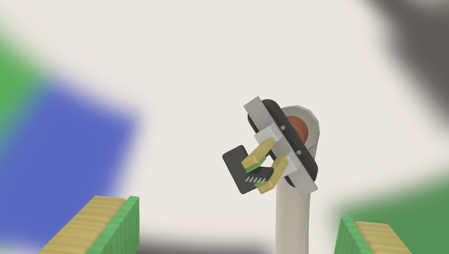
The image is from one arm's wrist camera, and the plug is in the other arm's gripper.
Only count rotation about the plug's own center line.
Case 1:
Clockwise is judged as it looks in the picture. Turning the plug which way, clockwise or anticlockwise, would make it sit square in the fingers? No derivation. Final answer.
Anticlockwise

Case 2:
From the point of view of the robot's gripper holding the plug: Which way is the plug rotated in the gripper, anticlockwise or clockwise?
Anticlockwise
